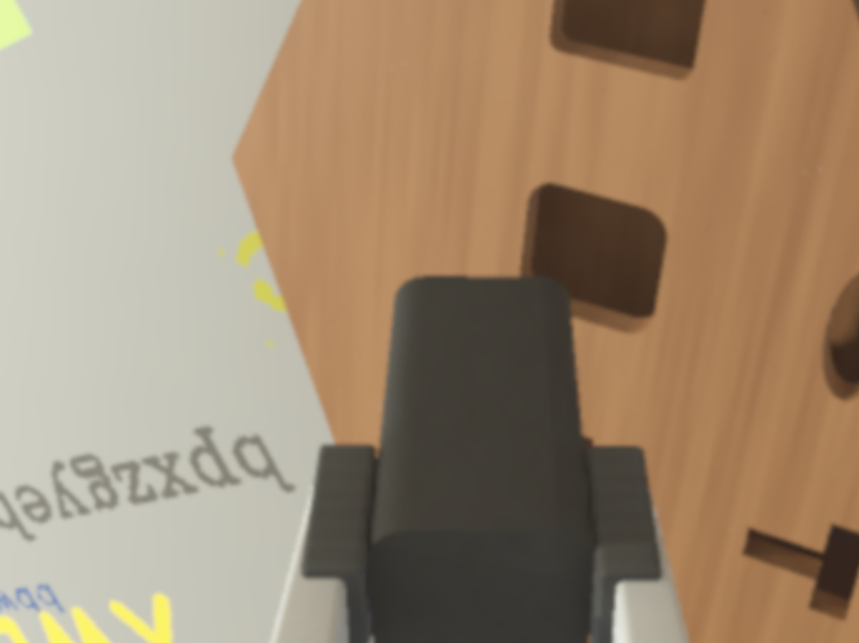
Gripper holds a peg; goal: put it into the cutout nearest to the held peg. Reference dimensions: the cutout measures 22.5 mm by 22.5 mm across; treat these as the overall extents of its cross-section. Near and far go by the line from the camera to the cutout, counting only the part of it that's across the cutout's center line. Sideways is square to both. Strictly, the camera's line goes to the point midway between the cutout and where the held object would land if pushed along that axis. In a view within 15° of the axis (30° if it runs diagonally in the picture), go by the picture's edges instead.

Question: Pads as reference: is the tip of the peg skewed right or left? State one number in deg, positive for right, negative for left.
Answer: 0
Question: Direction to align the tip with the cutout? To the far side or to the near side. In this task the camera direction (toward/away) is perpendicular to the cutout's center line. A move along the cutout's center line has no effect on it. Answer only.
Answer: far side
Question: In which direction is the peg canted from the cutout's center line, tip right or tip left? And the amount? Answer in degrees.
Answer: left, 22°
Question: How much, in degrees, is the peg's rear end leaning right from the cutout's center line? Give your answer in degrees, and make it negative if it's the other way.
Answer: 22
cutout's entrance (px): (590, 259)
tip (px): (481, 348)
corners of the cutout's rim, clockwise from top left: (530, 176), (671, 214), (650, 341), (516, 300)
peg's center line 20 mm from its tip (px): (481, 455)
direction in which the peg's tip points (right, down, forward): [0.02, -0.51, 0.86]
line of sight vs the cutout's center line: 34°
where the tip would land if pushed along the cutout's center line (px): (603, 197)
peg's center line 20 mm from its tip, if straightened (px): (410, 437)
